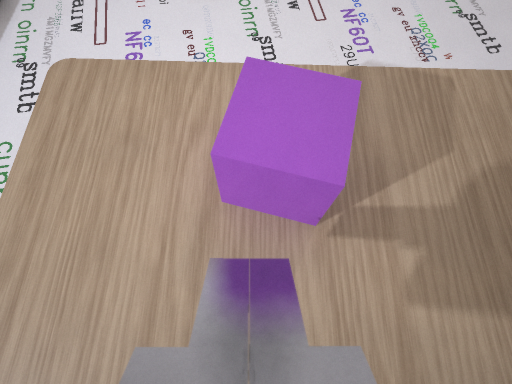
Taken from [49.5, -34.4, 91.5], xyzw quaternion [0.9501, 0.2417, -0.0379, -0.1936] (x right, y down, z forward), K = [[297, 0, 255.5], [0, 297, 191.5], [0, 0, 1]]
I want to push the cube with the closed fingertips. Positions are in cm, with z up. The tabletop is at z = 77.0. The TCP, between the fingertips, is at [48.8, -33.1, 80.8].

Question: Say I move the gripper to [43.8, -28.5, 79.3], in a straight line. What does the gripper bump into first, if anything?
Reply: The cube

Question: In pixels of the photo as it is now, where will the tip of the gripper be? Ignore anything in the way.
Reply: [204, 136]

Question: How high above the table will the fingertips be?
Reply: 2.3 cm
